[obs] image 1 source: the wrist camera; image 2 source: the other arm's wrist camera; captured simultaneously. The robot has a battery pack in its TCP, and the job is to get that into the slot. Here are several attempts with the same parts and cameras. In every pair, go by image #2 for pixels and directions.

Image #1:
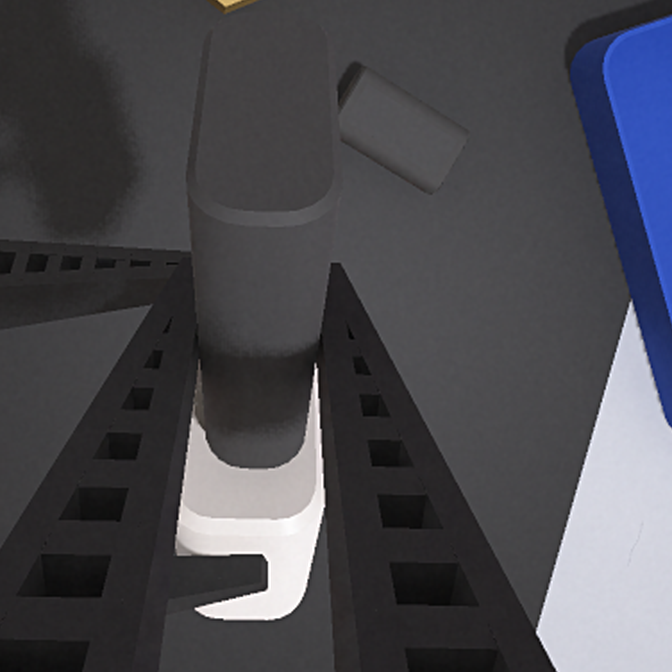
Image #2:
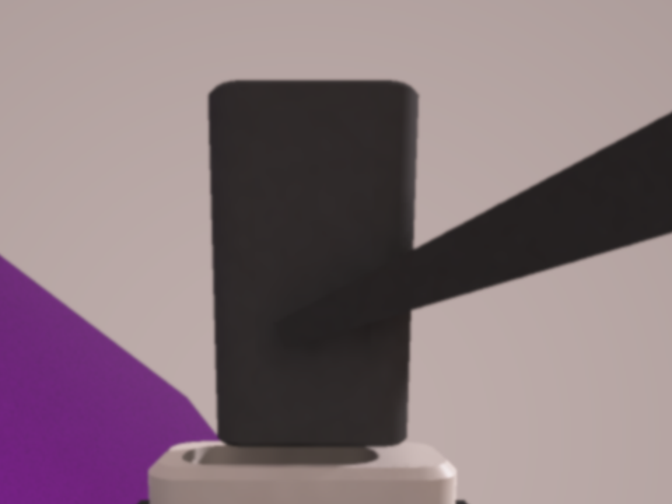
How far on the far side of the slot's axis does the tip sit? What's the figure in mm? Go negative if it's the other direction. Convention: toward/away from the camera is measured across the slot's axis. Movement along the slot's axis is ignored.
1.9

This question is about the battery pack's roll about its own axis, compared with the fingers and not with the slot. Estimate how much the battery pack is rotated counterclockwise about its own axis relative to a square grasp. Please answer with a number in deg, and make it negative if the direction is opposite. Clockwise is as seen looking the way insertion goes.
0.0

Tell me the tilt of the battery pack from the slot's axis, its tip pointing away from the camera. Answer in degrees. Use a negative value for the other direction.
0.0
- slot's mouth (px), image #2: (280, 454)
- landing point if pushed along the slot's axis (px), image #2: (311, 452)

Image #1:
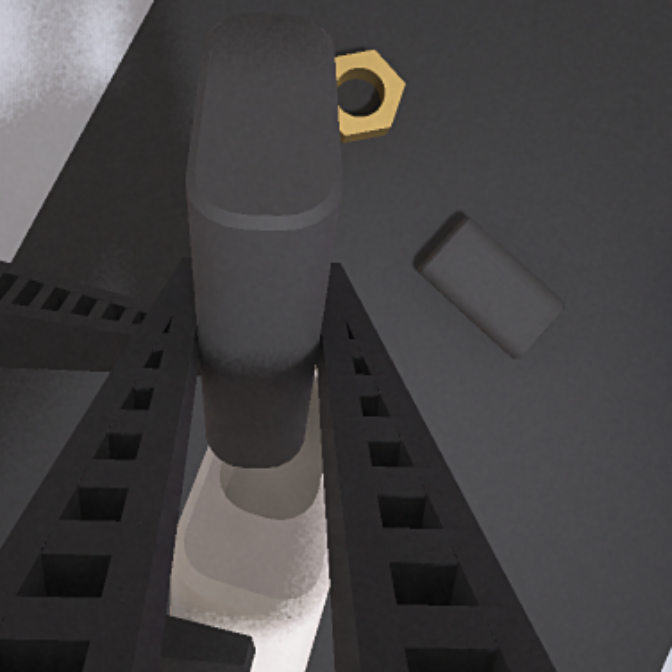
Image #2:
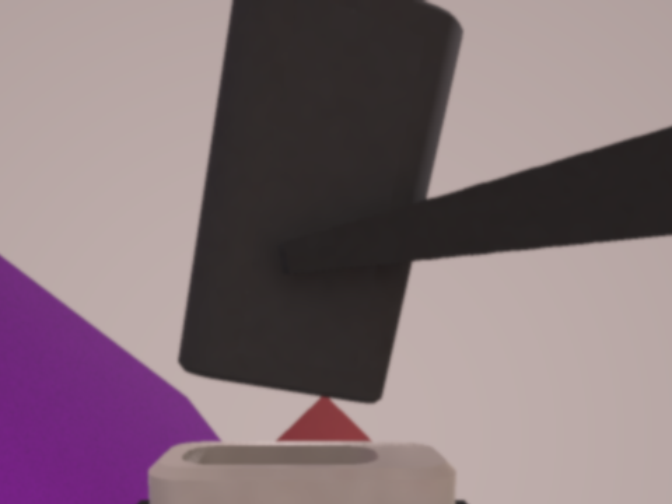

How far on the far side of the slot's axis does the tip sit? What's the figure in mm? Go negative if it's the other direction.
-6.4

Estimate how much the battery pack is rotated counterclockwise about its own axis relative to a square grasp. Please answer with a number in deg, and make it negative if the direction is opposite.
0.0

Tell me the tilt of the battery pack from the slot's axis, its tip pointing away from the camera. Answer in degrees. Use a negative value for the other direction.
1.0
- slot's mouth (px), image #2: (280, 454)
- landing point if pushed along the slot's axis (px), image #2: (281, 461)

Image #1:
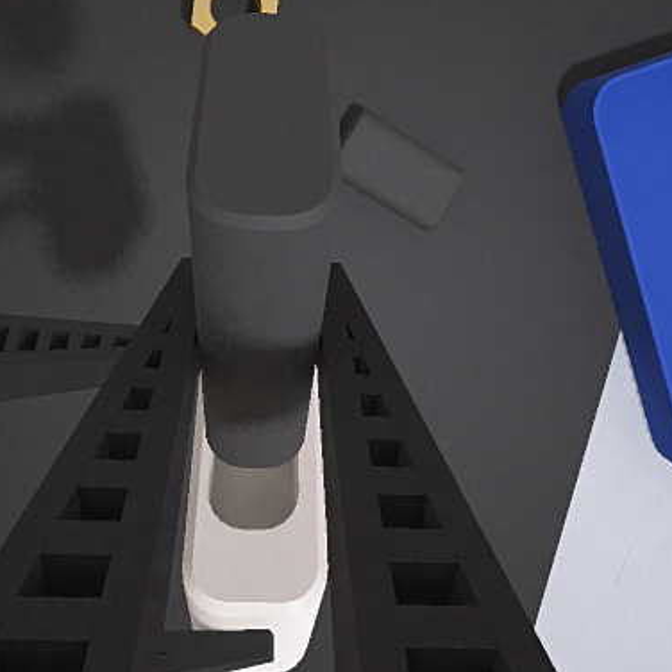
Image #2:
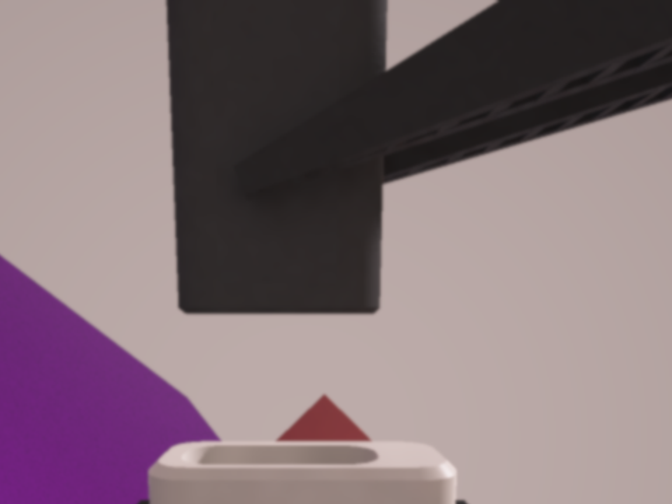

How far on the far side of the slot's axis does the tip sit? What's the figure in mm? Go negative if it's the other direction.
0.0

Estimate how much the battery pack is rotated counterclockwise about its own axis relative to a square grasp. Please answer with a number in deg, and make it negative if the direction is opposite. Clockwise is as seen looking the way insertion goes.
0.0

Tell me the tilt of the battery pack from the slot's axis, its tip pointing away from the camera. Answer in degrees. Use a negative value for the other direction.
0.0
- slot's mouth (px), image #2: (280, 454)
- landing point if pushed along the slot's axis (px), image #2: (280, 454)

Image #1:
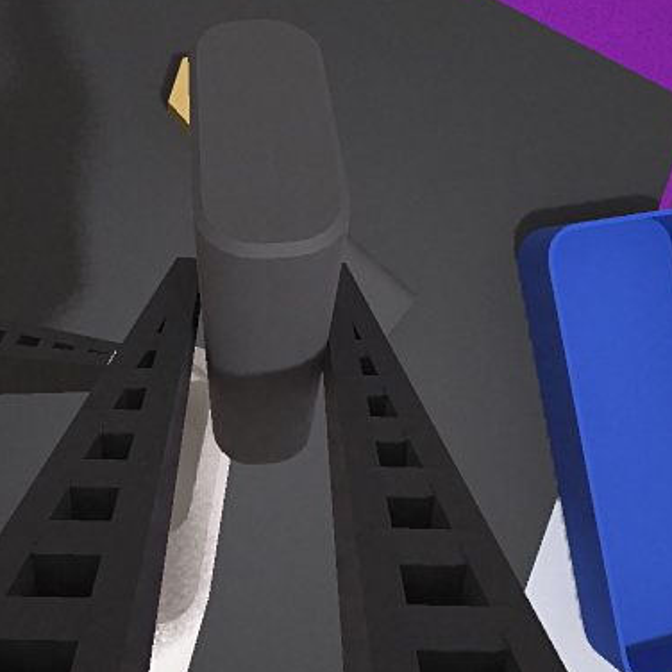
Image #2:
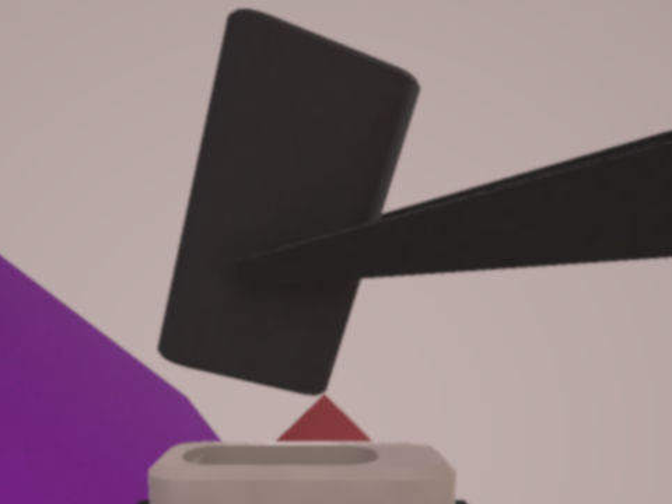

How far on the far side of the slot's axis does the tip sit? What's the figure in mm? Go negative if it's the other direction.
15.5

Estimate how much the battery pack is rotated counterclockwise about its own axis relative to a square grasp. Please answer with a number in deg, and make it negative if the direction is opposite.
6.2

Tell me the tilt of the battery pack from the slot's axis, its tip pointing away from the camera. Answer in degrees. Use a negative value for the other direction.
9.0
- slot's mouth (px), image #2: (280, 454)
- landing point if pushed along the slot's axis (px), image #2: (244, 439)
